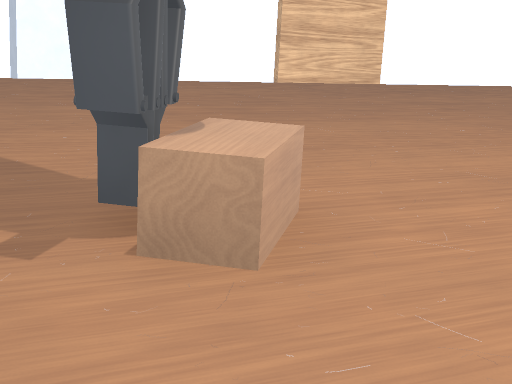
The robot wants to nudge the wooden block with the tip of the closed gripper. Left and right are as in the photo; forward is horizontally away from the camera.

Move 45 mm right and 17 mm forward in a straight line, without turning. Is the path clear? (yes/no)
no
